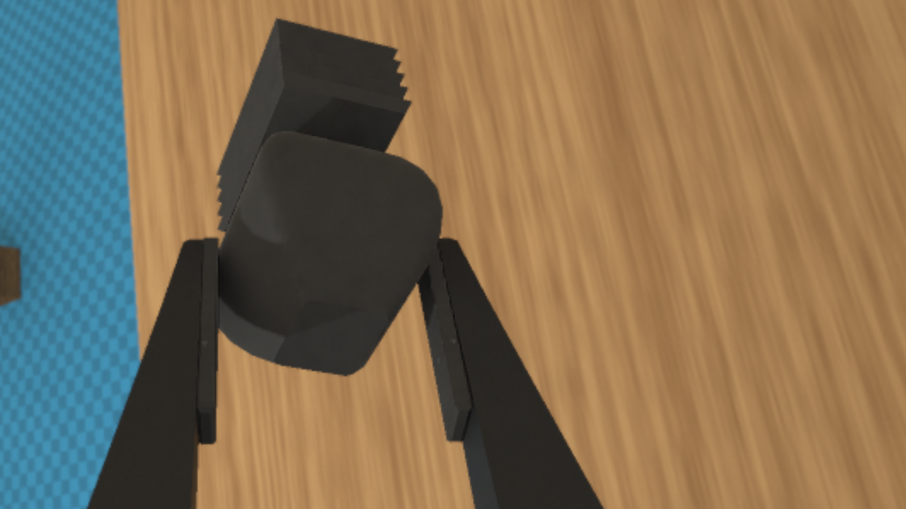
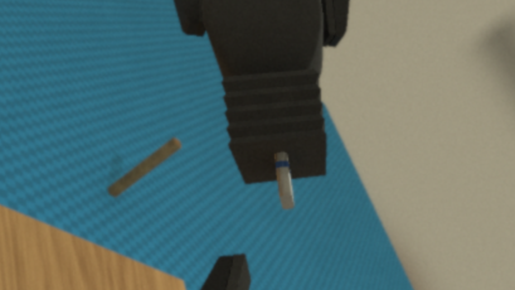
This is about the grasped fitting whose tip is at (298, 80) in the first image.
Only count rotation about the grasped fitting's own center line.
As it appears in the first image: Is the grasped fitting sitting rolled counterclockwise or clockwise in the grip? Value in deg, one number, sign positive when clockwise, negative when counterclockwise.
17
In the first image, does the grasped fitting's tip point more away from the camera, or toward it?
Away
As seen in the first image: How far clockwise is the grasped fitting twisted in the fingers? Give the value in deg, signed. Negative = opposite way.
17
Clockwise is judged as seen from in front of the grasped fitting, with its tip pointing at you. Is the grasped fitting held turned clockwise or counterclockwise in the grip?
Counterclockwise
